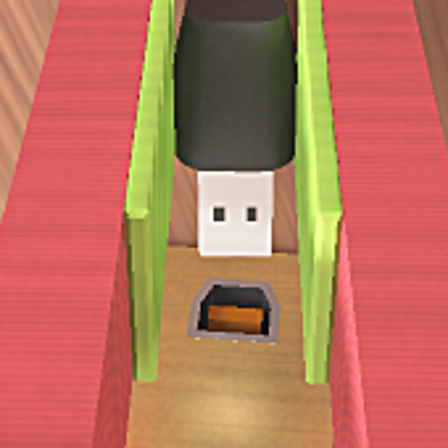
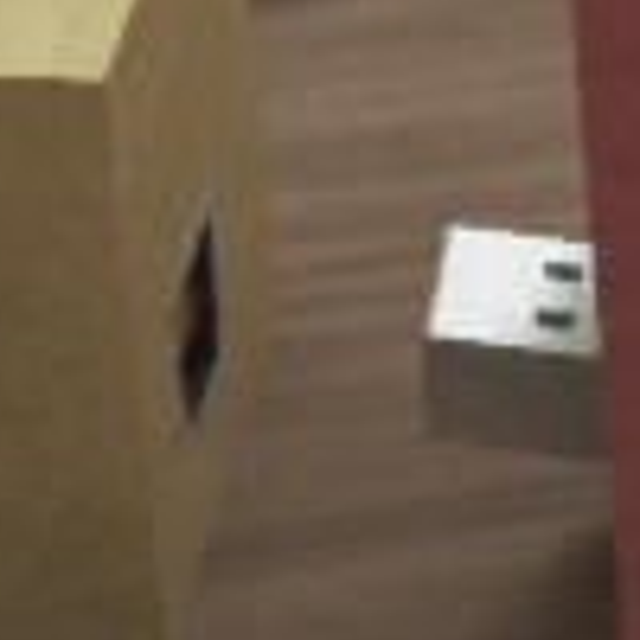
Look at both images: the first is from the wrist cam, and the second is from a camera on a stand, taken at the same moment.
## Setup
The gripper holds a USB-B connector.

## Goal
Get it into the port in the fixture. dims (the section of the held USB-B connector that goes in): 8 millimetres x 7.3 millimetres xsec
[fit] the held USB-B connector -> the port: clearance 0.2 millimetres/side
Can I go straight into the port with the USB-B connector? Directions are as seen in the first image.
Not yet. Swing the USB-B connector's back end 8° to the near side, pivoting on its leading end. Twist it 4° clockwise, as seen from its back end. Then slide it straight in.
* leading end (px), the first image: [235, 239]
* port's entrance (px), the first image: [235, 309]
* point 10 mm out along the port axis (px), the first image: [236, 246]
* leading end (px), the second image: [431, 339]
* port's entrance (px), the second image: [197, 330]
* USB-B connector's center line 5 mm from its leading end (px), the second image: [538, 354]
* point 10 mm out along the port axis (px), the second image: [407, 339]
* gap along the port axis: 11.1 mm
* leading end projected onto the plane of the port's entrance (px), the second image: [198, 330]
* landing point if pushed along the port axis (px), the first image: [234, 309]
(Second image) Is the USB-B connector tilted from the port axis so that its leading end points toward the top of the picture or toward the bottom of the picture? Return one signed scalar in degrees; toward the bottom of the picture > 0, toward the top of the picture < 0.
-5
